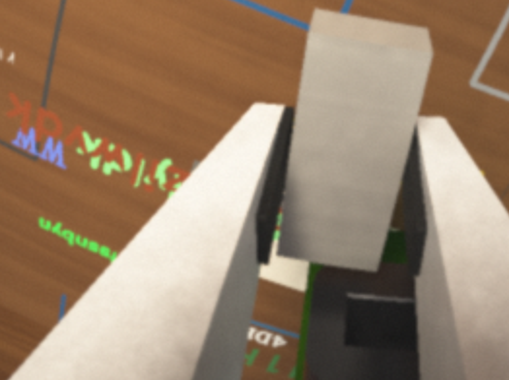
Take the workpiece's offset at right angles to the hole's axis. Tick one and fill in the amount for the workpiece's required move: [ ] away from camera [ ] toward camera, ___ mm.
Toward camera, 11.0 mm
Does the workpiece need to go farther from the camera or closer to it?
Closer to the camera, by 11.0 mm.
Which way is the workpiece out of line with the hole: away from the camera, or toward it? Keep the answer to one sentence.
It is out of line away from the camera.
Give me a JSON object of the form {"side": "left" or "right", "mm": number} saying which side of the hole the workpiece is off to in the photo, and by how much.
{"side": "left", "mm": 18.4}
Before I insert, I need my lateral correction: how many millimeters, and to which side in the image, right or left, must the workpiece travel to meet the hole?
18.4 mm, right
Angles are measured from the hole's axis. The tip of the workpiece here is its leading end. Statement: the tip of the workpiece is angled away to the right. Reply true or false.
false
